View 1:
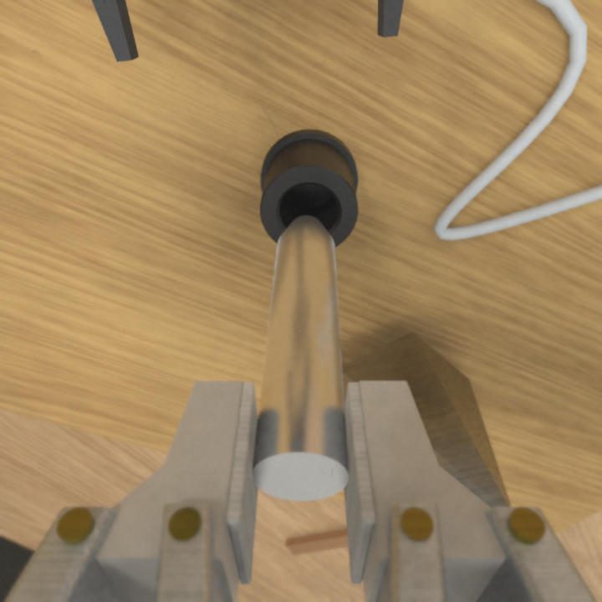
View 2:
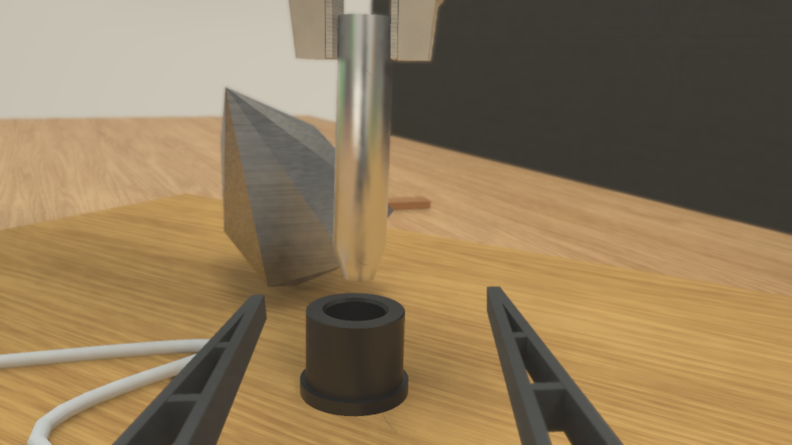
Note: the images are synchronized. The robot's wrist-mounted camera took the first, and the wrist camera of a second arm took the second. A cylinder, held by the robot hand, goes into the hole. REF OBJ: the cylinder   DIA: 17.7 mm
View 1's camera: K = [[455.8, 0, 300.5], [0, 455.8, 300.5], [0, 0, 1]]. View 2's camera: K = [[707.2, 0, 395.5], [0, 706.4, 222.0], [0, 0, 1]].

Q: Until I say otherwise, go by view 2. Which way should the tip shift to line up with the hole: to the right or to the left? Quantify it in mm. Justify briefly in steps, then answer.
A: Tip at [358, 276], hole at [355, 308]
Gap along the axis ≈ 11.3 mm
Pushed straight in, it lands at [358, 308]
Its miss has a component of 2.3 px to the right
Scale that way ≈ 2.96 px/mm
Offset = 2.3 / 2.96 = 0.8 mm
Answer: 0.8 mm left
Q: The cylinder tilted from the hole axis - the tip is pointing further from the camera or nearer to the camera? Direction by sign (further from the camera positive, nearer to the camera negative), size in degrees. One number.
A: -3
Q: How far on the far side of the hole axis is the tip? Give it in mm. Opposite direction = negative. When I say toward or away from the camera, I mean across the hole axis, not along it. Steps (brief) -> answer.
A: View 2: tip at [358, 276], hole at [355, 308]
View 1: tip at [306, 230], hole at [308, 213]
Let g be the gap along the axis, d the offset away from view 2's camera, and s the offset to the right in view 2
s ≈ 0.8 mm
In view 2 it looks 10.6 mm out along the axis: 0.94 g + 0.35 d = 10.6
In view 1 it looks 5.3 mm out along the axis: 0.46 g + 0.88 d + 0.11 s = 5.3
Solving: g = 11.3 mm, d = 0.0 mm
Answer: 0.0
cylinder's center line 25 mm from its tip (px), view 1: [305, 278]
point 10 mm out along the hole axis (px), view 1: [308, 227]
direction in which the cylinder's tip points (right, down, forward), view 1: [0.02, -0.66, 0.75]
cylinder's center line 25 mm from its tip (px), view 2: [360, 203]
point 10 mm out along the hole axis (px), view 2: [356, 280]
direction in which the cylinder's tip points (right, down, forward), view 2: [-0.04, 0.98, 0.18]
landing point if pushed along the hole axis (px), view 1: [306, 213]
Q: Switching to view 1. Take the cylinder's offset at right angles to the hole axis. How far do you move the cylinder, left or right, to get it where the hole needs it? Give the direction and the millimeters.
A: 0.8 mm right
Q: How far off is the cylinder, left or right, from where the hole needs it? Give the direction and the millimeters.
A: 0.8 mm left
